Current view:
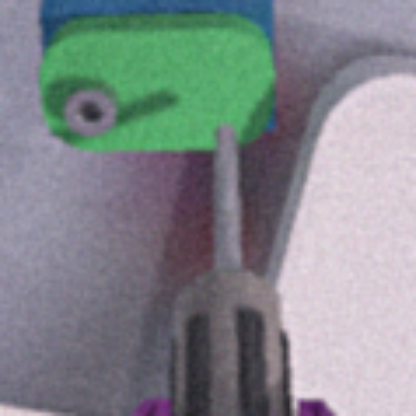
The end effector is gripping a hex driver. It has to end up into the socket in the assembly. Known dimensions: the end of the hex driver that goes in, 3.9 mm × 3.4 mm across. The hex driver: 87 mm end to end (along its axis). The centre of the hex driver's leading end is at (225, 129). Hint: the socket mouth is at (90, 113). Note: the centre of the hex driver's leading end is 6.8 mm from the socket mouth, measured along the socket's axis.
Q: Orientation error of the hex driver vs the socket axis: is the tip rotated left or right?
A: left
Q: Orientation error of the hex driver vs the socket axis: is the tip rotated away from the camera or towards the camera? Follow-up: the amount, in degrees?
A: towards, 20 degrees
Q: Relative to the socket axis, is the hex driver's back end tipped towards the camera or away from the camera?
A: away
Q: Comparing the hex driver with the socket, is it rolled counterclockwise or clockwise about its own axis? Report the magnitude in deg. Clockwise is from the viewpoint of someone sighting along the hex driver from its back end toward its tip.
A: Hard to tell from this view: somewhere between 24 degrees clockwise and 17 degrees counterclockwise. A closer look or another angle would help.
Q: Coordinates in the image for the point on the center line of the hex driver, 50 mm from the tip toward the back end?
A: (230, 373)
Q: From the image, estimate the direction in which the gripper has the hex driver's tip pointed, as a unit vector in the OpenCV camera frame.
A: [-0.03, -0.74, 0.67]
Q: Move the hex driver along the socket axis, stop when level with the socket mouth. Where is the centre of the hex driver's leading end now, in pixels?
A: (225, 113)
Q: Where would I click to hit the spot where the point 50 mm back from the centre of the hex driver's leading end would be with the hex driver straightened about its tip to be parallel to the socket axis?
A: (222, 285)
